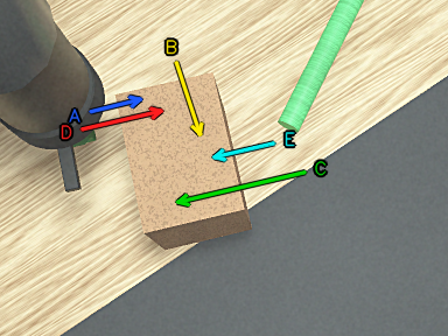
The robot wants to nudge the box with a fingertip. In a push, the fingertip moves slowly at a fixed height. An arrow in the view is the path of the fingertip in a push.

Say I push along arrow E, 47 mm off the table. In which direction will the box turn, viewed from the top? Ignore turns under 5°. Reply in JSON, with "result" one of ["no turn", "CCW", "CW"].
{"result": "no turn"}
